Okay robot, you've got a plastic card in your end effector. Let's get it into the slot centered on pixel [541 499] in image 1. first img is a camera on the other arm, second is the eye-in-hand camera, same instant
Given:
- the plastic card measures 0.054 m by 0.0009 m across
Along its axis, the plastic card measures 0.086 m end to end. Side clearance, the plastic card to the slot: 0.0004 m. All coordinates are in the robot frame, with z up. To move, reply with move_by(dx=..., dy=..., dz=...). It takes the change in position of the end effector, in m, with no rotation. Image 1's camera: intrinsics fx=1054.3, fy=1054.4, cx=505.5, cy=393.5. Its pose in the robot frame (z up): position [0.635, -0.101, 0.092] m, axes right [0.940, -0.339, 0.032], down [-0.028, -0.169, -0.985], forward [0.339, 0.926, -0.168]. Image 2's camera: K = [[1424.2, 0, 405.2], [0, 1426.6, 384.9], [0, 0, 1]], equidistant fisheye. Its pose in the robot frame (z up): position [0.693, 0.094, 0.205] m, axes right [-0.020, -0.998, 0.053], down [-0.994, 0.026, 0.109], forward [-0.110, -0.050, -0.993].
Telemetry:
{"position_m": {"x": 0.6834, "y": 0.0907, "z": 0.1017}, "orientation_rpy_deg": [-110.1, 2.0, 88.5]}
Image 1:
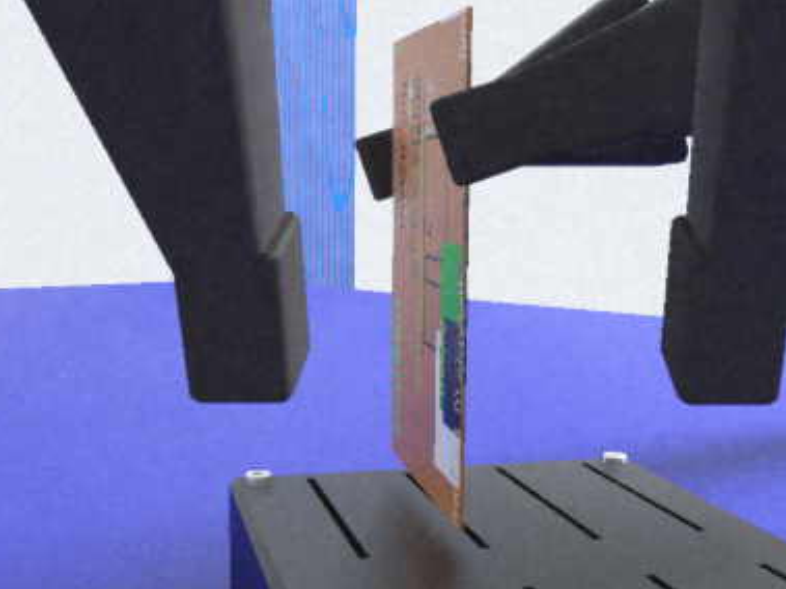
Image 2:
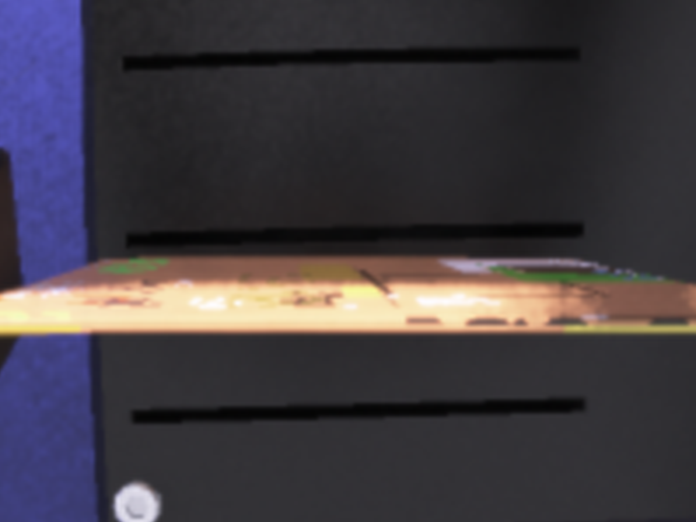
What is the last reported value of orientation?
[-110.1, 2.0, 88.5]
